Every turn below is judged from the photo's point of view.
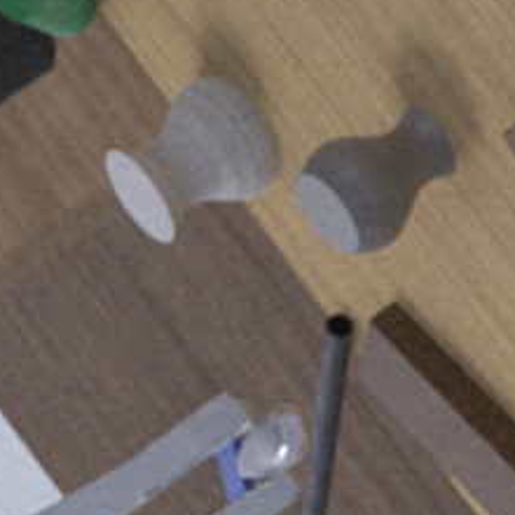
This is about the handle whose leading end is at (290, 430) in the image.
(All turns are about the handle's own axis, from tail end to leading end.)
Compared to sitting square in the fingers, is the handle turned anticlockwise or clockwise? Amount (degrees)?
Clockwise, 20°
